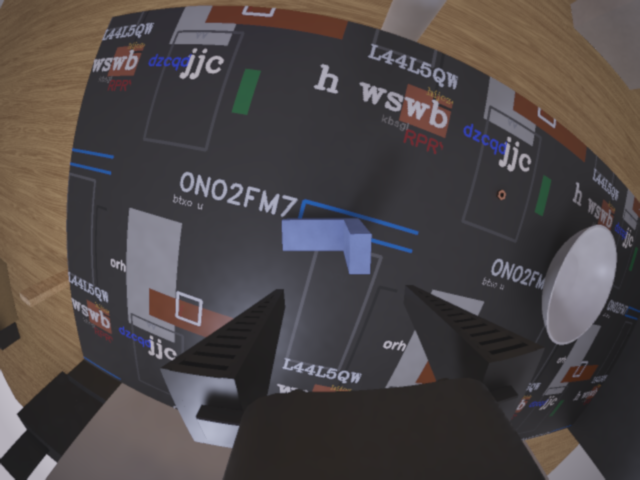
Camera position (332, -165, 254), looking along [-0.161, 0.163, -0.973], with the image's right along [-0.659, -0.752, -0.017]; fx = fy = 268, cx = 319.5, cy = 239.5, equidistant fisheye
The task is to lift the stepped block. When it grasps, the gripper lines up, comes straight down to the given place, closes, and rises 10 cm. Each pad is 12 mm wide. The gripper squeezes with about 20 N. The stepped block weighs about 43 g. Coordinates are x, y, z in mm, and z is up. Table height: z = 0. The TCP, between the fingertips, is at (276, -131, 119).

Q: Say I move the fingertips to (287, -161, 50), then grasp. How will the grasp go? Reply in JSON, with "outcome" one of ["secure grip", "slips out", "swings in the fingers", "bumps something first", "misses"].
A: {"outcome": "secure grip"}

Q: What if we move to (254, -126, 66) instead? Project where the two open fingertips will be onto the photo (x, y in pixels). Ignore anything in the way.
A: (309, 291) and (396, 288)

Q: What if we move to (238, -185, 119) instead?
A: (401, 286) and (499, 278)
